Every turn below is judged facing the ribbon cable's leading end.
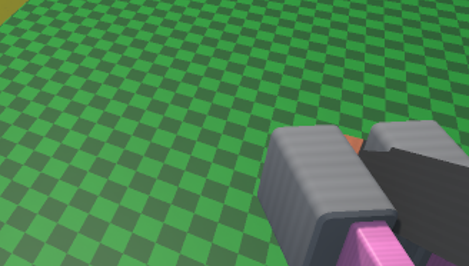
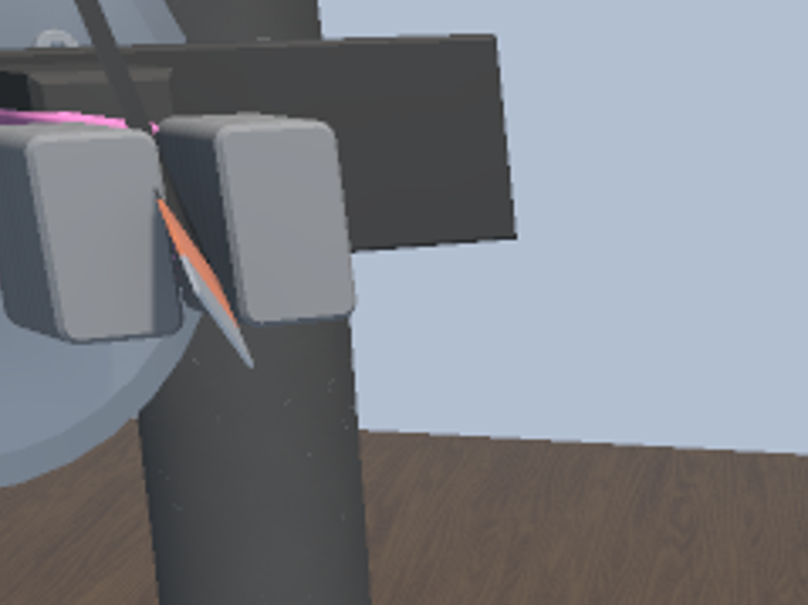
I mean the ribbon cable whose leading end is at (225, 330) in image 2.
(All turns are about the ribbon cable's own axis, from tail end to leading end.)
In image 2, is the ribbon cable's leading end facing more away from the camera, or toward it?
toward
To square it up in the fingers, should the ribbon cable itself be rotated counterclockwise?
no
